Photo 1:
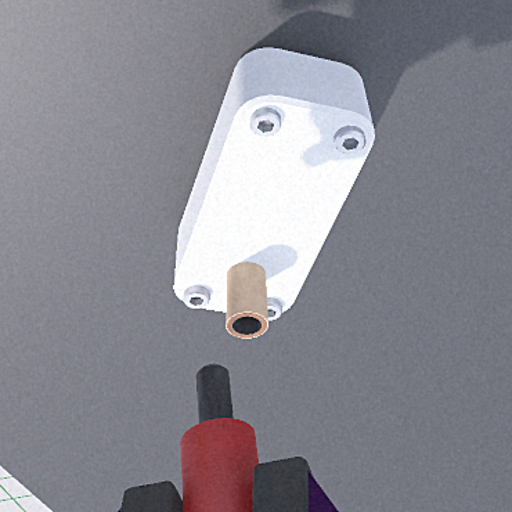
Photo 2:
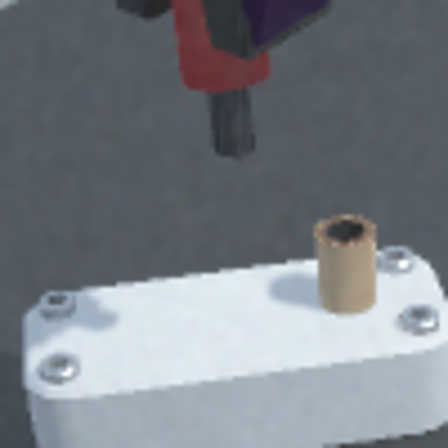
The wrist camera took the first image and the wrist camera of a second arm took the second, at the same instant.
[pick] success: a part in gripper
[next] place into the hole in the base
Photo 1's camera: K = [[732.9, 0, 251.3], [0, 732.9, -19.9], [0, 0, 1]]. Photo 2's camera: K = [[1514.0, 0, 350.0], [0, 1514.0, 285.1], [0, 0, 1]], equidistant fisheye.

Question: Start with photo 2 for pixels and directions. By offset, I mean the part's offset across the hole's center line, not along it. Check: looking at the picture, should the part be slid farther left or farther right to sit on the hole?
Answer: Farther right
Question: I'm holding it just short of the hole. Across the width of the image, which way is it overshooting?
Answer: To the left.
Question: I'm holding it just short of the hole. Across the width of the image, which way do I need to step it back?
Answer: To the right.
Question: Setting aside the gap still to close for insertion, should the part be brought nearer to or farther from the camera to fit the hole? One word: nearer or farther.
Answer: farther
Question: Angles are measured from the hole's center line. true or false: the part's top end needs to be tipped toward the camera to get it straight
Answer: true
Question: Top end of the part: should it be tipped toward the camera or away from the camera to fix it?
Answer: toward
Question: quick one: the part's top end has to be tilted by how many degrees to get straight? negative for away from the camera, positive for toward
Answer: +6°
